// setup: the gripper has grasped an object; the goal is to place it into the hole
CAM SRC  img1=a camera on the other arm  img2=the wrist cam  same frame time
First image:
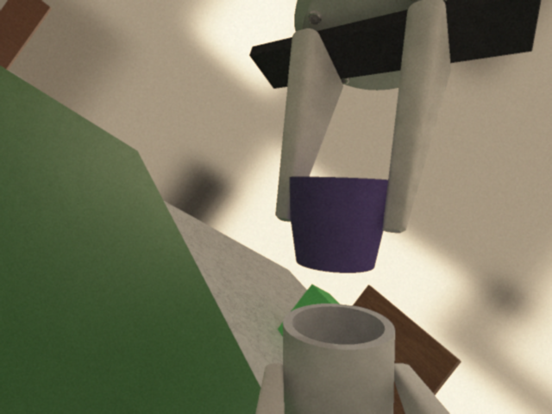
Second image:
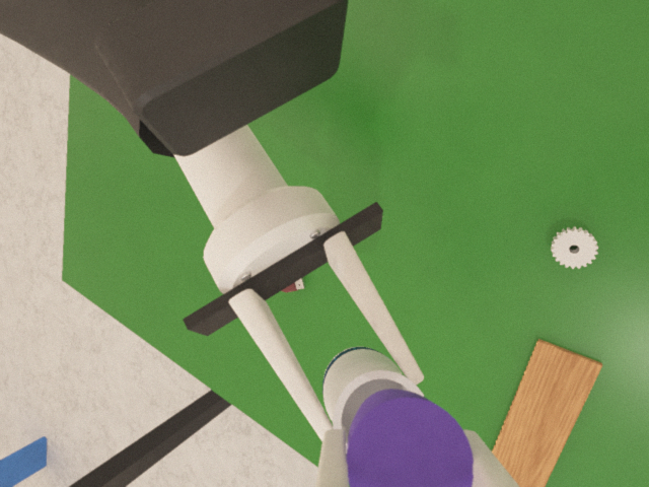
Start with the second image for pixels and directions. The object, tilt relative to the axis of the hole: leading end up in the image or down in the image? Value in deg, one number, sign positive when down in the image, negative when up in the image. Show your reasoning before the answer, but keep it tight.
Leading end at [392, 430]
20 mm back along its center line: [404, 454]
If it were straight, that would be at [407, 452]
The difference has a component of 2.0 px down in the image
At about 4.16 px/mm, that's 2.0 / 4.16 = 0.5 mm
Its back end leans asin(0.5 / 20) = 1° that way, so its leading end points up in the image
Answer: -1
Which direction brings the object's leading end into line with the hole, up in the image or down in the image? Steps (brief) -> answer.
Leading end at [392, 430], hole at [382, 422]
Gap along the axis ≈ 20.5 mm
Pushed straight in, it lands at [382, 414]
Its miss has a component of 8.0 px up in the image
Scale that way ≈ 2.95 px/mm
Offset = 8.0 / 2.95 = 2.7 mm
Answer: Down
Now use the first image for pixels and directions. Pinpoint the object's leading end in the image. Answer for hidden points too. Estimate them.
[334, 263]
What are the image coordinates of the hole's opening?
[337, 322]
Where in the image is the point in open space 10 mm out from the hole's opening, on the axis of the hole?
[337, 293]
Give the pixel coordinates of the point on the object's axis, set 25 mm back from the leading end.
[338, 184]
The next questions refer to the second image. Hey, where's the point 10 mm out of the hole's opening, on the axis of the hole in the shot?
[387, 430]
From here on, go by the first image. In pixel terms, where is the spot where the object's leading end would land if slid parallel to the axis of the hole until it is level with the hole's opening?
[333, 325]
